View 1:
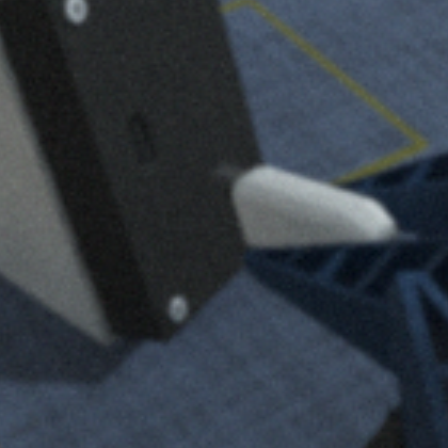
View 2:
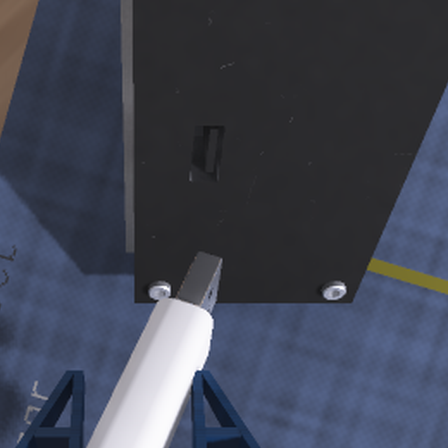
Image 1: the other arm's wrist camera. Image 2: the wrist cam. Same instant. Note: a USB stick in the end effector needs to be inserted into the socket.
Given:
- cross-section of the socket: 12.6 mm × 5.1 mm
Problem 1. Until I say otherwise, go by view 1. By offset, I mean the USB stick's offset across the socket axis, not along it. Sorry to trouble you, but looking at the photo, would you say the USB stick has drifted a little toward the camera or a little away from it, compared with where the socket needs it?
away
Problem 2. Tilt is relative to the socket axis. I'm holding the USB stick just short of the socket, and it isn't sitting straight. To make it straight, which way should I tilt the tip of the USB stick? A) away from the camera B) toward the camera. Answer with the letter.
B
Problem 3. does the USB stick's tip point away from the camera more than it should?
yes
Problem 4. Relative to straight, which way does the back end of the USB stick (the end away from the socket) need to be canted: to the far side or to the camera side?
Far side
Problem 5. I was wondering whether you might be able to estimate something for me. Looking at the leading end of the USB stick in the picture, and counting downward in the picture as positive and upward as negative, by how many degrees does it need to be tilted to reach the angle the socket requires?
+10°
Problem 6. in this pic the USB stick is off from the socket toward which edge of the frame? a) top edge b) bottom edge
b
